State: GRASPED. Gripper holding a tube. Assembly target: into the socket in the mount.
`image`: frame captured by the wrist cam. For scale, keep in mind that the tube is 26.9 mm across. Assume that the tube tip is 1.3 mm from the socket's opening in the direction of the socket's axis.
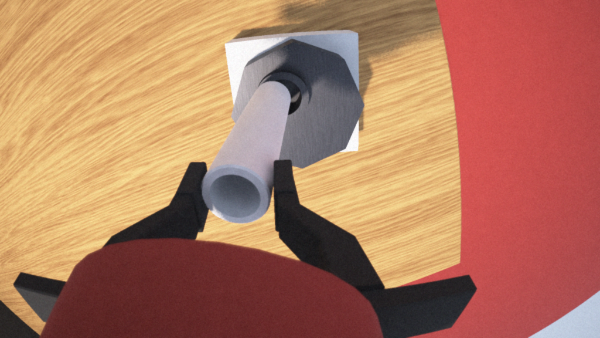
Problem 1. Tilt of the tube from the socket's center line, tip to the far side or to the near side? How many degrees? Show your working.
Tip at (272, 98)
50 mm back along its center line: (262, 123)
If it were straight, that would be at (269, 124)
The difference has a component of 0.0 px to the near side
At about 1.6 px/mm, that's 0.0 / 1.6 = 0.0 mm
Its rear end leans asin(0.0 / 50) = 0° that way
So: 0°

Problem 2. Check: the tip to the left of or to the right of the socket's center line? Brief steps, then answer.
Tip at (272, 98), socket at (282, 98)
Gap along the axis ≈ 1.3 mm
Pushed straight in, it lands at (272, 98)
Its miss has a component of 10.0 px left
Scale that way ≈ 1.36 px/mm
Offset = 10.0 / 1.36 = 7.4 mm
So: Left

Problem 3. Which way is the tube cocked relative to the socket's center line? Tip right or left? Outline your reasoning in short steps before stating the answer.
Tip at (272, 98)
50 mm back along its center line: (262, 123)
If it were straight, that would be at (269, 124)
The difference has a component of 7.5 px left
At about 1.72 px/mm, that's 7.5 / 1.72 = 4.4 mm
Its rear end leans asin(4.4 / 50) = 5° that way, so its tip points right
So: Right
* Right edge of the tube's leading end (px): (290, 100)
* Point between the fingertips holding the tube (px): (241, 180)
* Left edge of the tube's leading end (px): (254, 97)
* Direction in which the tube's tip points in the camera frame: [0.03, -0.50, 0.87]
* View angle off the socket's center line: 17°
